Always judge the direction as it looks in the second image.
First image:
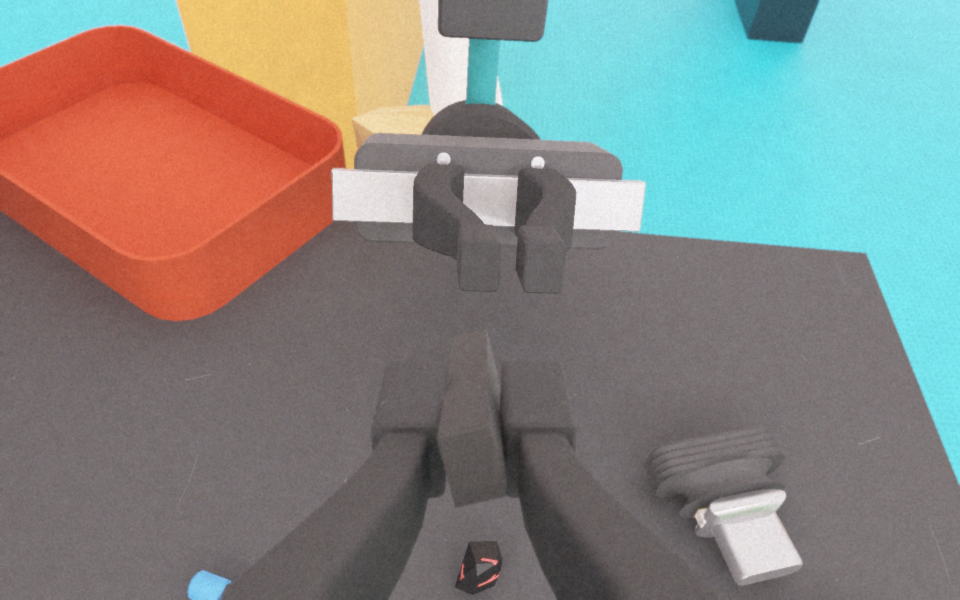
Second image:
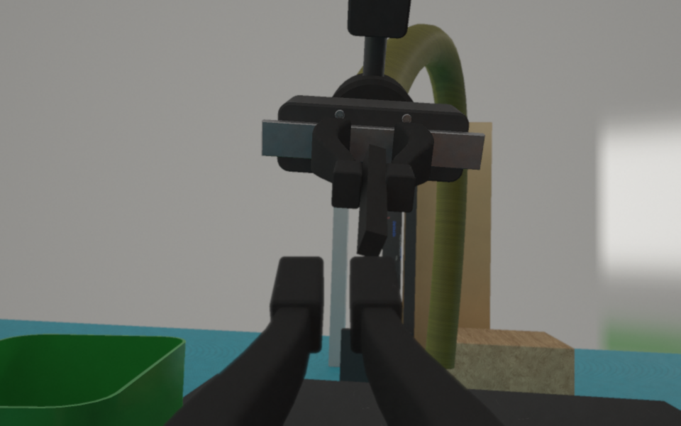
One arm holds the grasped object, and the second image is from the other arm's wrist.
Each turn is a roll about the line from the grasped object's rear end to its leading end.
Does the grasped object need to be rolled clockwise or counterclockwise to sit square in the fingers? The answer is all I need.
counterclockwise
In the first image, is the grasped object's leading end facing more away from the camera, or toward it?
away
